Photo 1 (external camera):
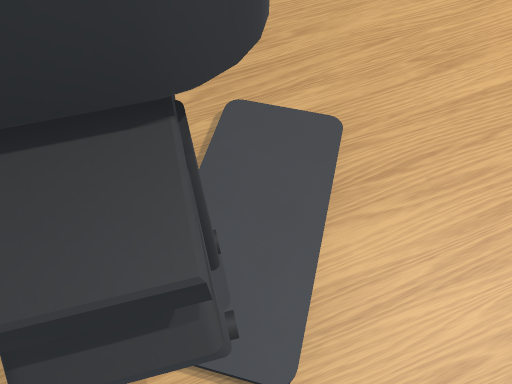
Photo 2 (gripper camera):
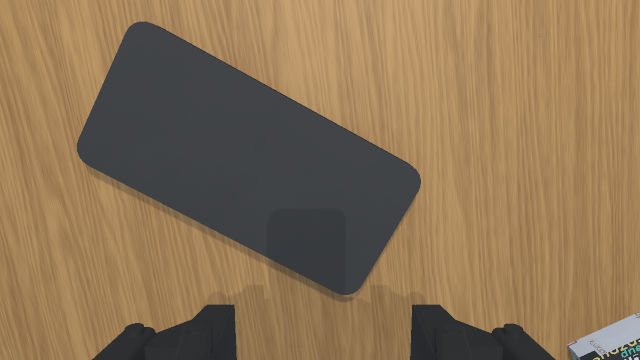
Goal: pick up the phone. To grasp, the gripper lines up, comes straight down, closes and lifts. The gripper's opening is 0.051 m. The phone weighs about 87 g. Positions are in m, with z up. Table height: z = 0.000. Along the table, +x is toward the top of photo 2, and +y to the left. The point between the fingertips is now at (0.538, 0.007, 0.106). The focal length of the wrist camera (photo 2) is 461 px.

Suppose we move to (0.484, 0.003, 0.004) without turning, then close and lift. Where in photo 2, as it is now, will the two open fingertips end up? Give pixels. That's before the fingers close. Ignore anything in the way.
(281, 327) and (377, 327)

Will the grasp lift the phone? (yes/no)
no
